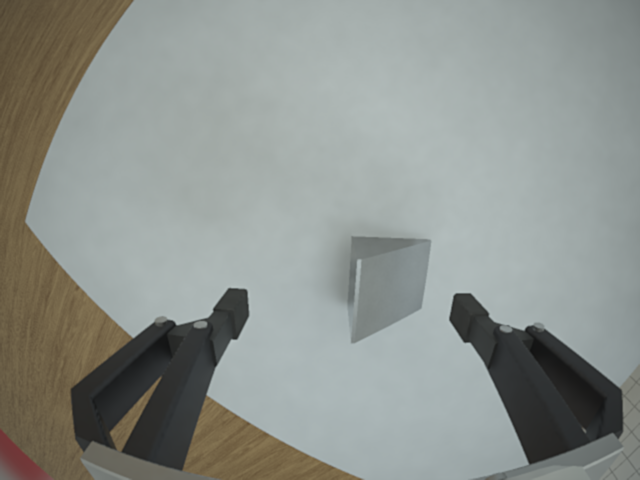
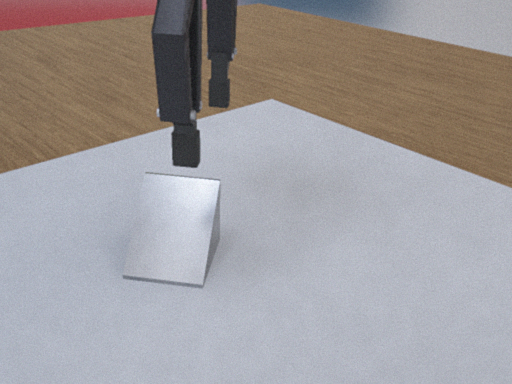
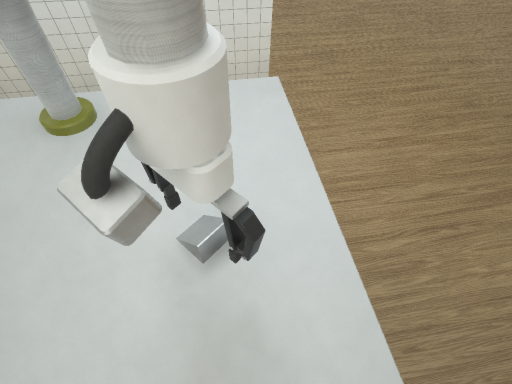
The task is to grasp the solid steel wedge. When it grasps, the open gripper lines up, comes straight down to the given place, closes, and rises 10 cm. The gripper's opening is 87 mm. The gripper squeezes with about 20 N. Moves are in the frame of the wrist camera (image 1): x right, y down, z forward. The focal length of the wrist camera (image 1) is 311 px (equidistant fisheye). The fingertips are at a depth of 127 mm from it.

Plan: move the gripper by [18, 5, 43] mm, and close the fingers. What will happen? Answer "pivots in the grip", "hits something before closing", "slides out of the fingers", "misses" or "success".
pivots in the grip

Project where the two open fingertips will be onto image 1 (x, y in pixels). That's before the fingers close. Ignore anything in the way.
[297, 296] and [448, 298]

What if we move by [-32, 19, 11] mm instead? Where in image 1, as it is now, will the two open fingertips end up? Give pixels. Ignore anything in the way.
[193, 333] and [374, 344]

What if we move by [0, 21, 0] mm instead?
[251, 350] and [447, 353]

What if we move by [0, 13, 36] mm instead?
[264, 313] and [423, 316]

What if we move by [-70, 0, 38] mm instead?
[151, 285] and [294, 295]
